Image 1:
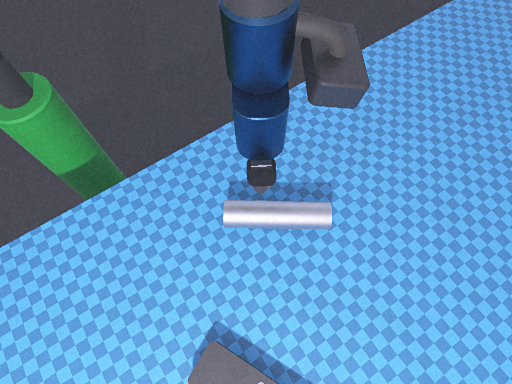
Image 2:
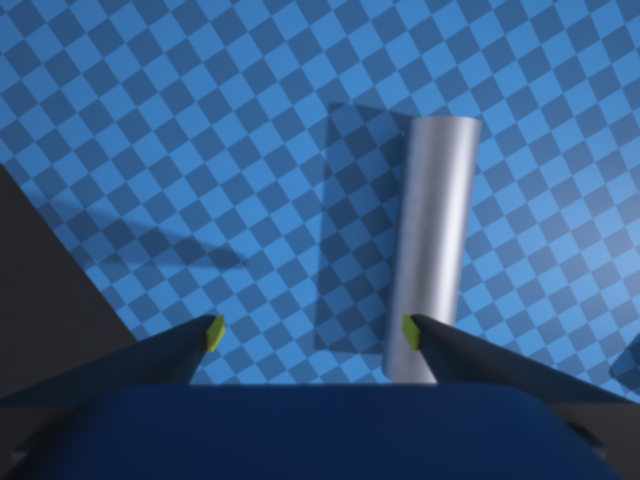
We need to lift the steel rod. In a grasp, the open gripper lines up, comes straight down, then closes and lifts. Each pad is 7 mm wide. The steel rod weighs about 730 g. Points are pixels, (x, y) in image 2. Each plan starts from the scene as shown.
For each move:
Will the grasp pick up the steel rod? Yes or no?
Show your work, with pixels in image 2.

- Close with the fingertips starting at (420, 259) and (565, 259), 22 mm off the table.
Way in: a finger hits the steel rod at (425, 270).
Answer: No

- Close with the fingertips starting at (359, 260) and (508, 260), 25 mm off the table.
Way in: clear.
The fingers overlap it by 7 mm from their tips.
They meet a corner or a slope.
That's too steep for friction to hold.
Answer: No

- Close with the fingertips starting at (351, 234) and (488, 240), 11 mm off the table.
Way in: clear.
The fingers overlap it by 21 mm from their tips.
Width at the pads: 31 mm
Once gripped, the pads press on it head-on.
Weight: about 730 g
Center of mass: (426, 255), 8 mm horizontally from the middle of where it's gripped
The pads can hold that.
Answer: Yes

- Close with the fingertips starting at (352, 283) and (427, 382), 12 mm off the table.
Way in: clear.
The fingers overlap it by 19 mm from their tips.
They meet a corner or a slope.
That's too steep for friction to hold.
Answer: No

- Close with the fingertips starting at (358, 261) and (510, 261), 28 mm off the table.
Way in: clear.
The fingers overlap it by 4 mm from their tips.
They meet a corner or a slope.
That's too steep for friction to hold.
Answer: No

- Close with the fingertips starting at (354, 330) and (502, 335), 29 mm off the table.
Way in: clear.
The fingers overlap it by 2 mm from their tips.
They meet a corner or a slope.
That's too steep for friction to hold.
Answer: No
